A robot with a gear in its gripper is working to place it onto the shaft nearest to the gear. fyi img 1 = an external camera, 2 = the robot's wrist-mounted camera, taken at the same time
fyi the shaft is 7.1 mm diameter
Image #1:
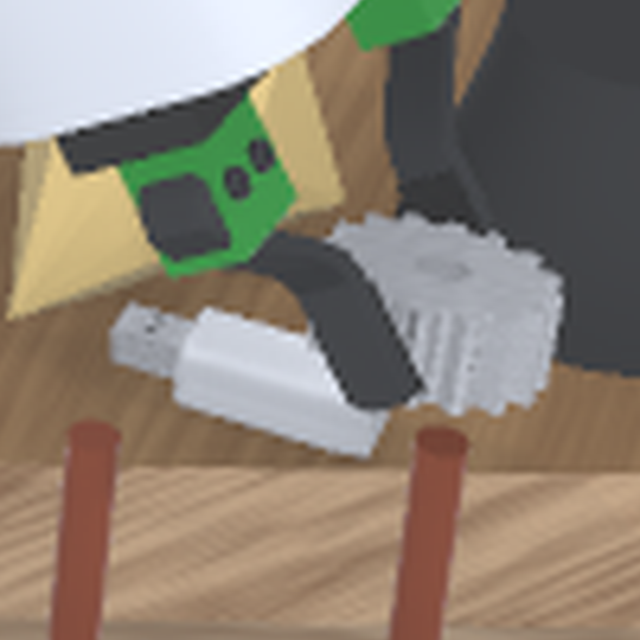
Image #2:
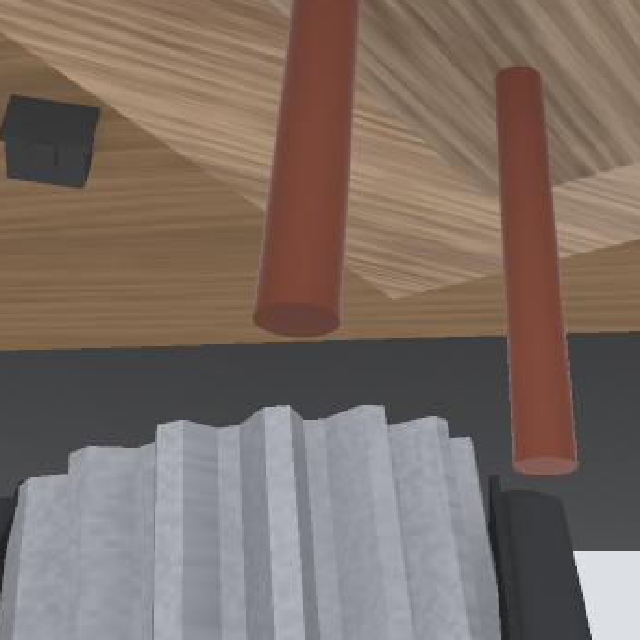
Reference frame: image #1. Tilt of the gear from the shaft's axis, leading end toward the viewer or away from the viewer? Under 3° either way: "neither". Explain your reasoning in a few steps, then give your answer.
If it were straight, the gear would be seen about 56° from end-on
It's seen about 65° from end-on
Its rear end leans 65 - 56 = 9° away from the viewer, so its leading end points toward the viewer
Answer: toward
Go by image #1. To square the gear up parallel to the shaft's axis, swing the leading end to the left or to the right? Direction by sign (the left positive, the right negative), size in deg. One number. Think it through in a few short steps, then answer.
Leading end at (424, 356)
10 mm back along its center line: (437, 288)
If it were straight, that would be at (433, 293)
The difference has a component of 3.4 px to the right
At about 7.88 px/mm, that's 3.4 / 7.88 = 0.4 mm
Its rear end leans asin(0.4 / 10) = 2° that way, so its leading end points to the left
Answer: -2
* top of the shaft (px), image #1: (442, 441)
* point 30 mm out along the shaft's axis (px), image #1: (468, 252)
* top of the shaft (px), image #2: (296, 320)
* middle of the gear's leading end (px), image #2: (251, 487)
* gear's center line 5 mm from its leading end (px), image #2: (255, 568)
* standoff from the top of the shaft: 13.3 mm
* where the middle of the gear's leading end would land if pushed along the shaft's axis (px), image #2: (272, 303)
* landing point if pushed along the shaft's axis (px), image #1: (413, 439)
